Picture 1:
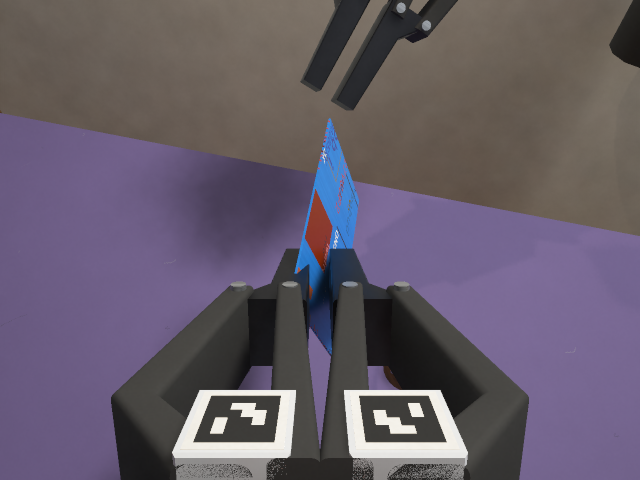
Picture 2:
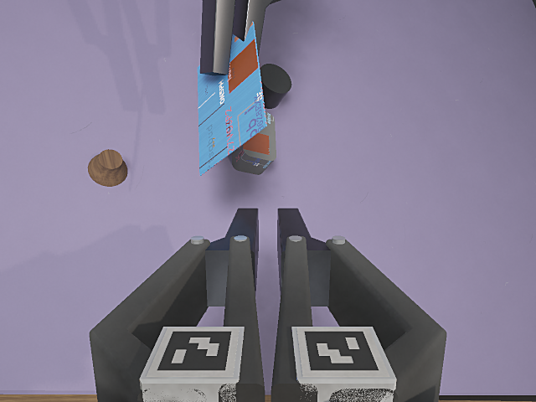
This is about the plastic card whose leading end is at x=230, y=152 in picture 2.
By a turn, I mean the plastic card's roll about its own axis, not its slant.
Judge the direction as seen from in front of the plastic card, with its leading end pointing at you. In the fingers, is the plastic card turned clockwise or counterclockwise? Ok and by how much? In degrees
clockwise, 17°
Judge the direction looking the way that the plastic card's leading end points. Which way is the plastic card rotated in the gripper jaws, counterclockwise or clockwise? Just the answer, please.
counterclockwise
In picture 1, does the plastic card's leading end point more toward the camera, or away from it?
away
